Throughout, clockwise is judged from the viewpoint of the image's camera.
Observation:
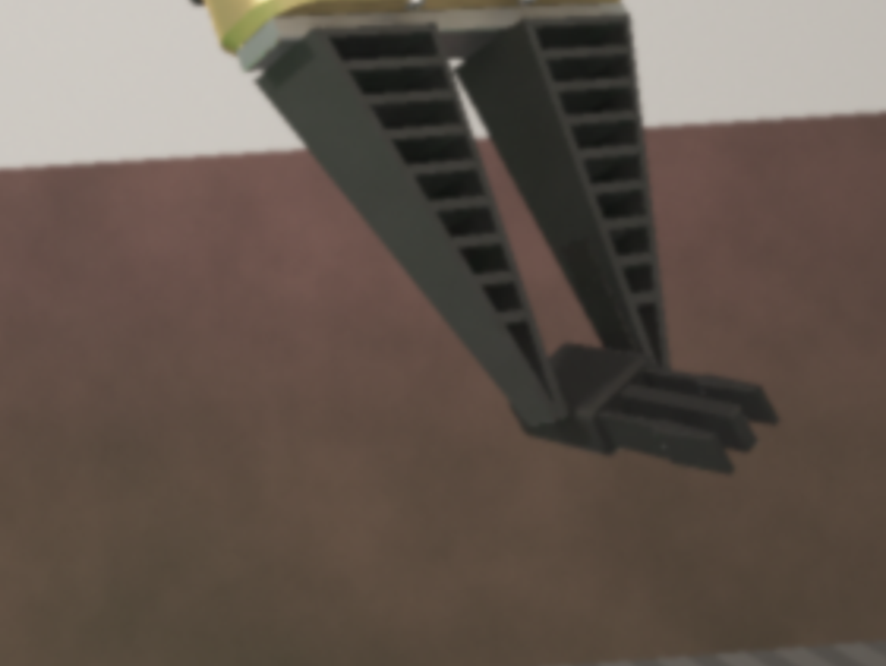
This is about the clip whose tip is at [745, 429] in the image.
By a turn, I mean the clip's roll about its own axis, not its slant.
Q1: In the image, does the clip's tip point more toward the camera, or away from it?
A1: Toward
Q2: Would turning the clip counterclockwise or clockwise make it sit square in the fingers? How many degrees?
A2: Clockwise, 26 degrees
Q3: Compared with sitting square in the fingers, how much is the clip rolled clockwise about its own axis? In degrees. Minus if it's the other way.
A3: -26
